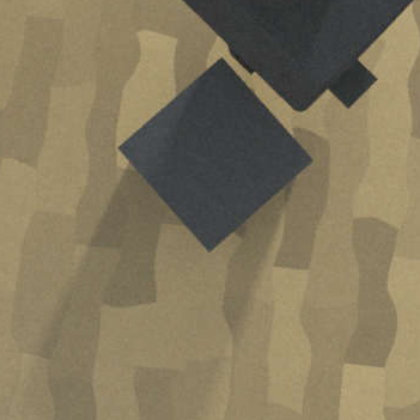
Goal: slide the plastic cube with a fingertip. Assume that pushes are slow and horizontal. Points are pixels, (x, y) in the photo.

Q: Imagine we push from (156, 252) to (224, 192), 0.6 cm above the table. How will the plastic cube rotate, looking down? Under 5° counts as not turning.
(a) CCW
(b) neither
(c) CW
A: a
